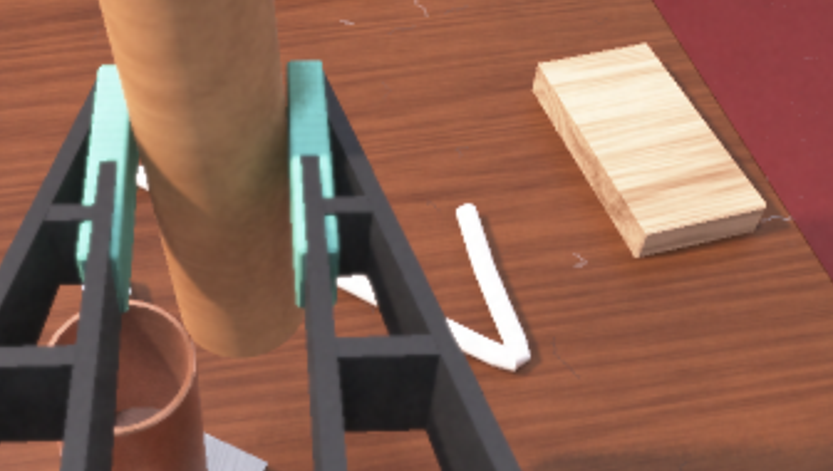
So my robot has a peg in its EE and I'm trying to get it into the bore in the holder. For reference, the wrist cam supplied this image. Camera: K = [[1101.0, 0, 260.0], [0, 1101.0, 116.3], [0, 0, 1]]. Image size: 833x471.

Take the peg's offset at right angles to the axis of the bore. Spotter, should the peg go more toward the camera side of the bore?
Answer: Yes
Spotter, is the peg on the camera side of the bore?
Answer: No
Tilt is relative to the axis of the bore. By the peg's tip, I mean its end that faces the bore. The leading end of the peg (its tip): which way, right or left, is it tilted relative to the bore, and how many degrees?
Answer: Right, 5°
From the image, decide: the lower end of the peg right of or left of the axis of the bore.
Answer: Right
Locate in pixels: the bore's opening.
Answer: (117, 363)
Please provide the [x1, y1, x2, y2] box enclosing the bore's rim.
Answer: [46, 304, 188, 427]
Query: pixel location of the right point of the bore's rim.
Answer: (188, 353)
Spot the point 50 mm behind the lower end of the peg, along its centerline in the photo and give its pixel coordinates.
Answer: (210, 122)
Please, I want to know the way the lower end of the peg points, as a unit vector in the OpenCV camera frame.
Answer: [0.09, 0.69, 0.72]
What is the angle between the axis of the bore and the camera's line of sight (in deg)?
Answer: 33°
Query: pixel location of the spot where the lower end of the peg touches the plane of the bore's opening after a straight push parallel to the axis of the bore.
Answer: (244, 314)
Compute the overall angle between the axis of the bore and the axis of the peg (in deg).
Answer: 5°
